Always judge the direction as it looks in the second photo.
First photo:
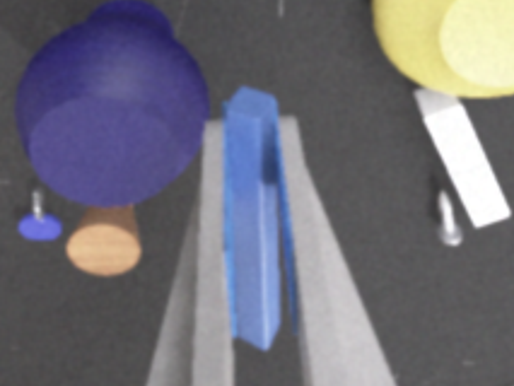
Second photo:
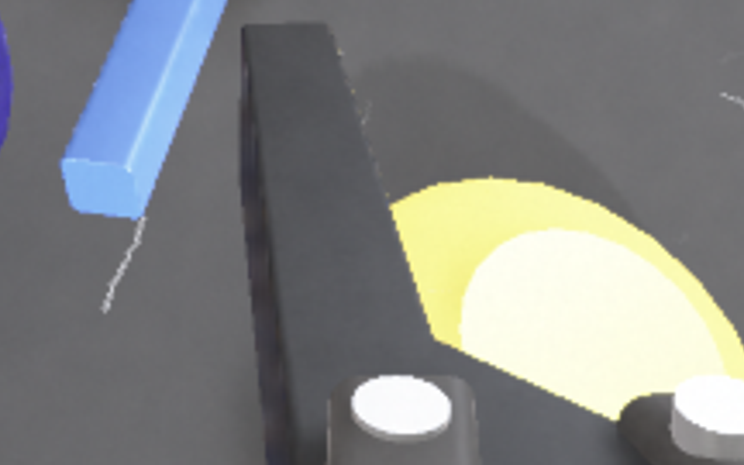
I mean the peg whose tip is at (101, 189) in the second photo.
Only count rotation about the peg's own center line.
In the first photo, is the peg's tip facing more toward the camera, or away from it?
away
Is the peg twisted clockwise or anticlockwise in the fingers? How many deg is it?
29 degrees anticlockwise
